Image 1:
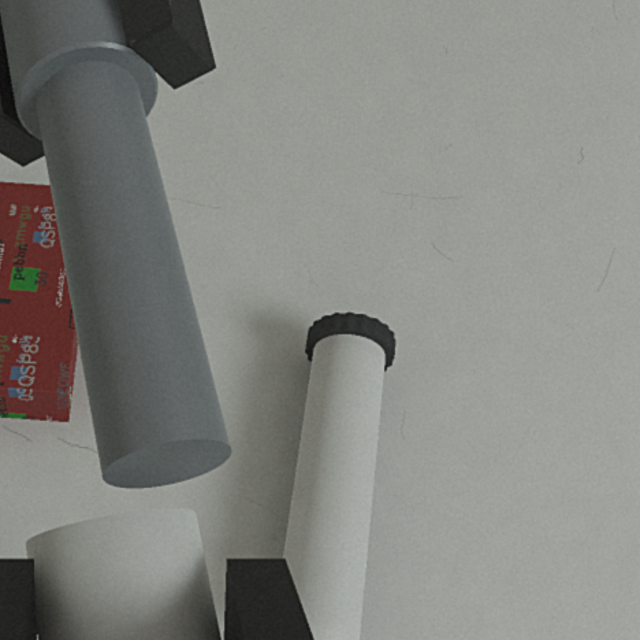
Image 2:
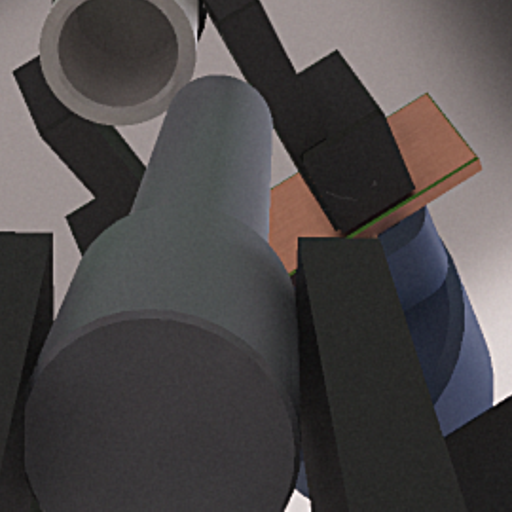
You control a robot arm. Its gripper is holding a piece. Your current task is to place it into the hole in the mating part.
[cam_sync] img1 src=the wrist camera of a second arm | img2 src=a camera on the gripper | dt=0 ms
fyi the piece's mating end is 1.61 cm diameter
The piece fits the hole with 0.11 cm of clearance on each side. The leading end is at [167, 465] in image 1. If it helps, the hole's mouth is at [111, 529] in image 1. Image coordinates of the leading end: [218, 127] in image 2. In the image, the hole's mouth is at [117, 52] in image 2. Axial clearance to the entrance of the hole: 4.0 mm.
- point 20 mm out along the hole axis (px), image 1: [88, 393]
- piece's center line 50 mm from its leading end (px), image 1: [98, 150]
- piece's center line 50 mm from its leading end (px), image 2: [191, 269]
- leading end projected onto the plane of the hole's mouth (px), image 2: [218, 116]
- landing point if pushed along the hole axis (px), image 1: [173, 497]

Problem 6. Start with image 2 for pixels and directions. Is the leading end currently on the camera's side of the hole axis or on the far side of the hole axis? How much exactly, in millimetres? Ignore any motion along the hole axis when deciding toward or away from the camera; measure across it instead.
far side, 8.6 mm

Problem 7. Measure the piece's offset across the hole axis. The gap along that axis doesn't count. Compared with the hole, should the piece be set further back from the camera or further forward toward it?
Further forward

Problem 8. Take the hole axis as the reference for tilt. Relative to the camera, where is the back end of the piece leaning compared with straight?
Toward the camera

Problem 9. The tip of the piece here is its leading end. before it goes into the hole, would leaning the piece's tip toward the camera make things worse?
no

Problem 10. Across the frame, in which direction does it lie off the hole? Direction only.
right

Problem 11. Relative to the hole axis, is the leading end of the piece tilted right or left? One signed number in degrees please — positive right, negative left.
+4
